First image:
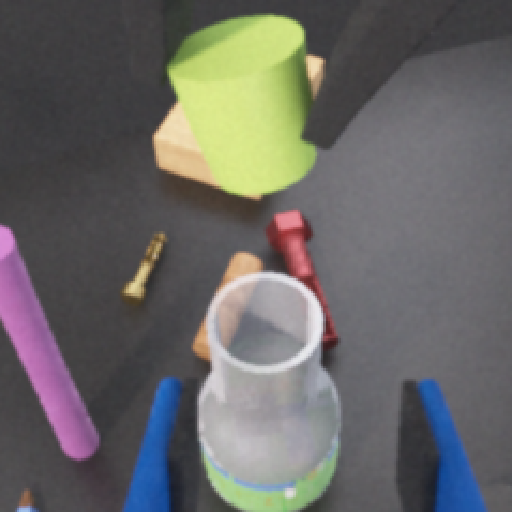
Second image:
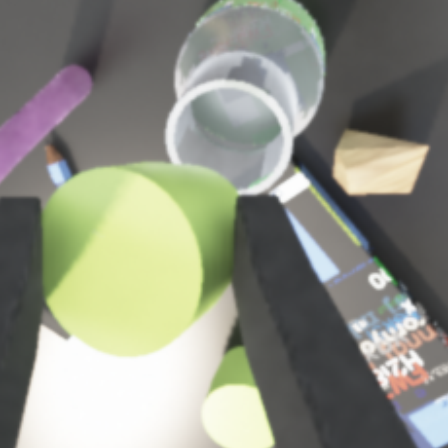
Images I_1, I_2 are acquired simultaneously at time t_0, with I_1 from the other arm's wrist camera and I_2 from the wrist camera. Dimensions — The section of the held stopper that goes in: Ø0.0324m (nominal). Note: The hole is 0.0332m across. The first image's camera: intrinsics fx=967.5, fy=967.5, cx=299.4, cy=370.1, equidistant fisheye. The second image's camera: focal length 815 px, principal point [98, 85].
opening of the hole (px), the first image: [264, 321]
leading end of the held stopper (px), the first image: [264, 163]
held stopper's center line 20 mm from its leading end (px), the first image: [248, 99]
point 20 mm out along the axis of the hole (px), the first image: [263, 287]
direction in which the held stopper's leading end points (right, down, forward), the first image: [0.19, 0.69, 0.70]
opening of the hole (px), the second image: [227, 140]
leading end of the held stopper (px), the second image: [192, 227]
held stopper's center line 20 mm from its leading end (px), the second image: [150, 246]
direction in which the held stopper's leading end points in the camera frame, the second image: [0.50, -0.03, 0.86]
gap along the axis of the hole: 72.0 mm
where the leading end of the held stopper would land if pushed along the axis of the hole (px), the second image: [228, 123]
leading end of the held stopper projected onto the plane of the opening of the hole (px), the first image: [269, 307]

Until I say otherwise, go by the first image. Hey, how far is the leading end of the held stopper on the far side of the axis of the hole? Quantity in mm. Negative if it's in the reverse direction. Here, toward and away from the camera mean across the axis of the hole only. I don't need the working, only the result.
+5.2

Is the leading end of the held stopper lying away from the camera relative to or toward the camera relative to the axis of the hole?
away

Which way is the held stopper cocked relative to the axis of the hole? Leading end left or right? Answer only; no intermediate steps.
right

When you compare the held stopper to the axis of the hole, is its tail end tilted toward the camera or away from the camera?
away

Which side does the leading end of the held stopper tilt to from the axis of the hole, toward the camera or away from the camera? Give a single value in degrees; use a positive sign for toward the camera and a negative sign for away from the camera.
+17
